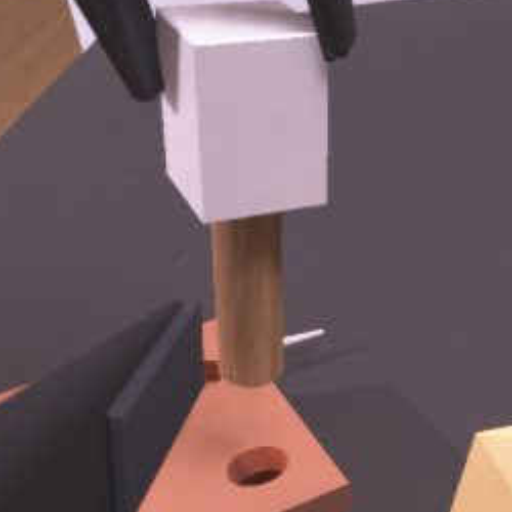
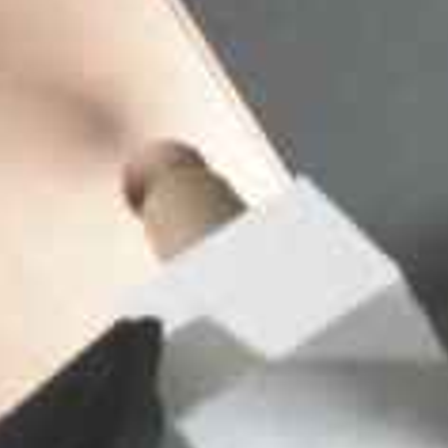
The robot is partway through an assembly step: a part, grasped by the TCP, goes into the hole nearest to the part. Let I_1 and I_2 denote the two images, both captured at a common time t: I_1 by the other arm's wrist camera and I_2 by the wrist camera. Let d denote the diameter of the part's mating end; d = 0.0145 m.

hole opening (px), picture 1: [257, 466]
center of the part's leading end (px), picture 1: [251, 372]
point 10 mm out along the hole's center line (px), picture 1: [248, 432]
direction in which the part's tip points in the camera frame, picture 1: [-0.06, 0.87, 0.49]
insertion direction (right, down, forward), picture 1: [0.12, 0.87, 0.47]
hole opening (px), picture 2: [167, 184]
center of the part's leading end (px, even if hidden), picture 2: [190, 213]
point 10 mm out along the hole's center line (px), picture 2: [167, 201]
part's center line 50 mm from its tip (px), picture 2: [275, 335]
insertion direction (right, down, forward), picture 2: [-0.11, -0.33, 0.94]
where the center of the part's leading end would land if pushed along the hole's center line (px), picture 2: [188, 169]
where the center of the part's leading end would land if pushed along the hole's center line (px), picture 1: [273, 458]
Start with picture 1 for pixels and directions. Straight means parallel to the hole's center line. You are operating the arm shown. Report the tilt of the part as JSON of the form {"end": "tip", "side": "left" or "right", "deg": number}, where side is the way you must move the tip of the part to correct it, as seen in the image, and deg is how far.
{"end": "tip", "side": "right", "deg": 10}
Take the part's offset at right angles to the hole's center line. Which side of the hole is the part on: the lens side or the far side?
the far side
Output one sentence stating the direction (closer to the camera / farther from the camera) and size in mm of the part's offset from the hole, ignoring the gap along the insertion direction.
The part is 1.1 mm farther from the camera.
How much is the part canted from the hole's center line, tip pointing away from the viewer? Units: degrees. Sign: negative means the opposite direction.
+4
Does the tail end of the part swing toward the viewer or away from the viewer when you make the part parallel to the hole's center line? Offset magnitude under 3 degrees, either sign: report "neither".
away
